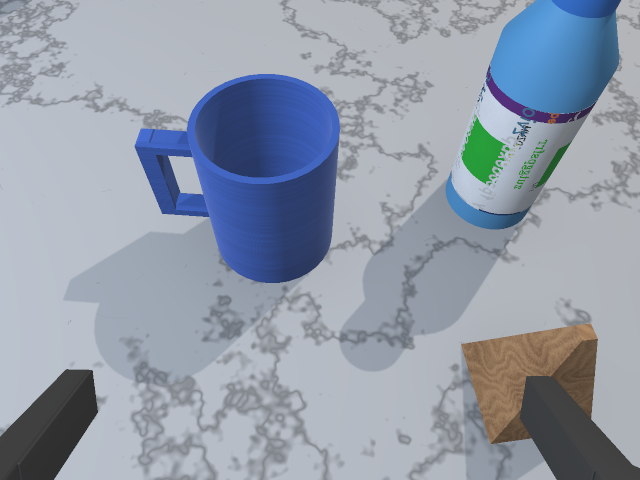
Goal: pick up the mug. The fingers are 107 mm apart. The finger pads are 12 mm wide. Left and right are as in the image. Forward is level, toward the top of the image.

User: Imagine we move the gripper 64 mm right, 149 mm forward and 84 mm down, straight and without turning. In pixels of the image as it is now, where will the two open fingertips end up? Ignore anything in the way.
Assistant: (331, 163) and (525, 167)

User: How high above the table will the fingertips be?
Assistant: 45 mm

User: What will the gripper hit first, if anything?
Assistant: The mug
